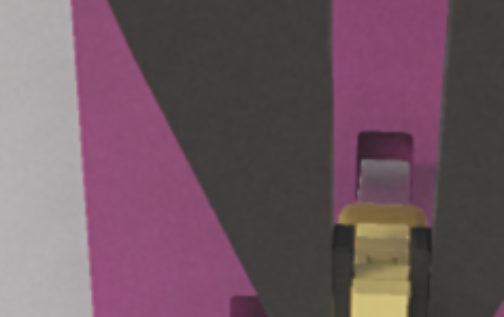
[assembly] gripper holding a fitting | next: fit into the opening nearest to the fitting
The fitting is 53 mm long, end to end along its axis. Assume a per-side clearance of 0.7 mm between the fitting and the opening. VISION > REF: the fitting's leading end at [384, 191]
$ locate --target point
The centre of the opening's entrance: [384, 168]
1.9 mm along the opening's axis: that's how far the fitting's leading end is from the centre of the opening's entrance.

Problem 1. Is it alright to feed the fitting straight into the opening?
Not yet. Shift the fitting 2.9 mm closer to the camera. Then guide it straight in.
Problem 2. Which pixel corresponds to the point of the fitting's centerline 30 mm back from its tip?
[381, 277]
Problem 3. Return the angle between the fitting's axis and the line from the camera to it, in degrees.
21°
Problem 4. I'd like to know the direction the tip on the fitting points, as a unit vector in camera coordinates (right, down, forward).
[-0.06, -0.42, 0.90]
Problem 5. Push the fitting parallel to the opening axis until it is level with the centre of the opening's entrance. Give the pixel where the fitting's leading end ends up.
[384, 186]
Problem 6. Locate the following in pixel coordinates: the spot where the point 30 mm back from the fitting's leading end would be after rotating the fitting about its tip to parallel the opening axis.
[381, 277]
